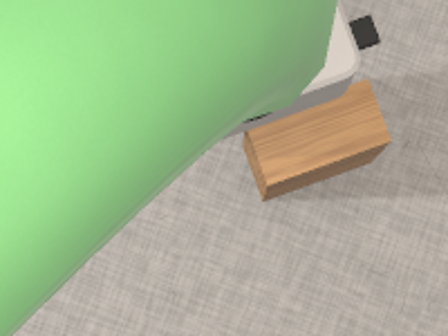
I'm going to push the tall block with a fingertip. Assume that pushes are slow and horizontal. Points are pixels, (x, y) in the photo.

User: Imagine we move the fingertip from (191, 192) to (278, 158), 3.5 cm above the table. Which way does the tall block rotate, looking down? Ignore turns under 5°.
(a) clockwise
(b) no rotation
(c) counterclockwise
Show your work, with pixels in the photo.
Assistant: In the photo, it goes mostly right.
The center of mass is at (312, 144).
The push's line passes through the center of mass.
Pushing right, through the center of mass, slides it with almost no turn.
Answer: b
